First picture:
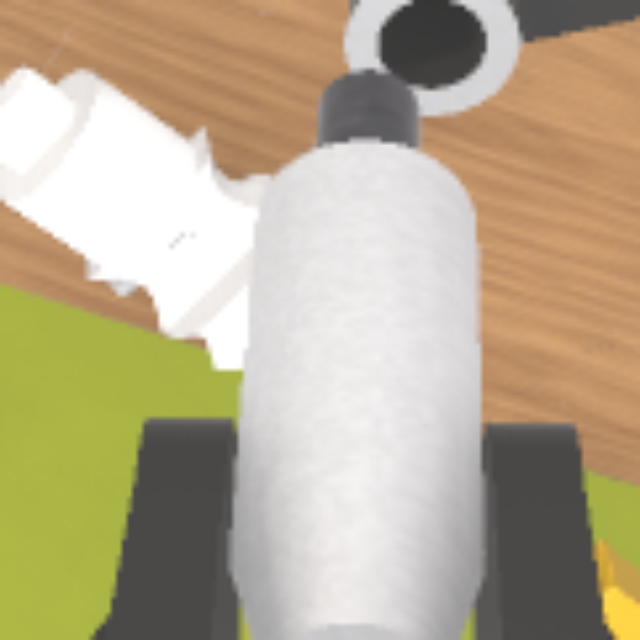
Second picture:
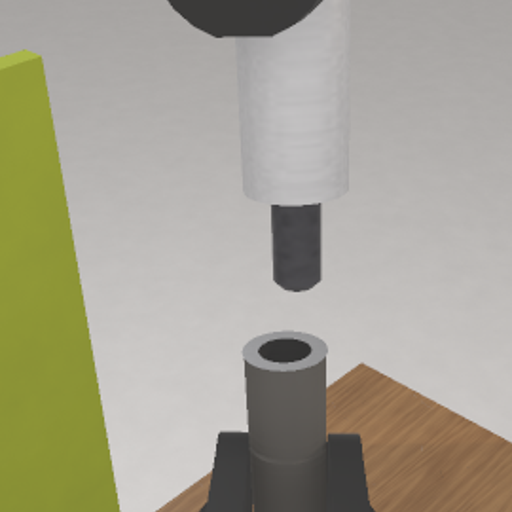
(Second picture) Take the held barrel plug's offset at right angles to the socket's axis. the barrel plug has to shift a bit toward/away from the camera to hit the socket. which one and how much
toward, 3.2 mm
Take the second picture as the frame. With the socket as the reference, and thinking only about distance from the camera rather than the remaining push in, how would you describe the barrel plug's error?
Further from the camera than the target
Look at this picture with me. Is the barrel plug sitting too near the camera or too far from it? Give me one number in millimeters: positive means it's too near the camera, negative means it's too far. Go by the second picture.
-3.2 mm
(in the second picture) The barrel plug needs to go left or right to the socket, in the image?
Left
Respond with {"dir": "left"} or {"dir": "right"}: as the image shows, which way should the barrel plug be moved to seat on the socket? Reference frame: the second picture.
{"dir": "left"}
